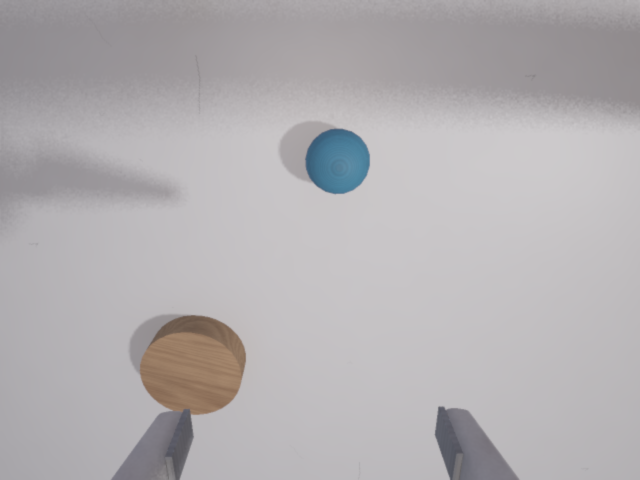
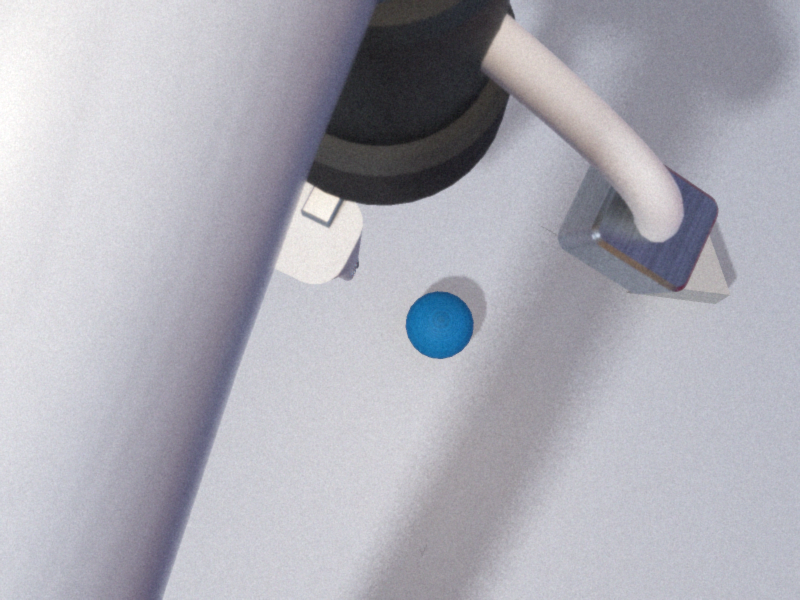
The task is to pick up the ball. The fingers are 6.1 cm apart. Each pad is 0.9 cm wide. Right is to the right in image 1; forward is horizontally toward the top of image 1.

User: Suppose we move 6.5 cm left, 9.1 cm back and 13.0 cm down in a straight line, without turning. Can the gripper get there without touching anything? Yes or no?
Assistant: Yes
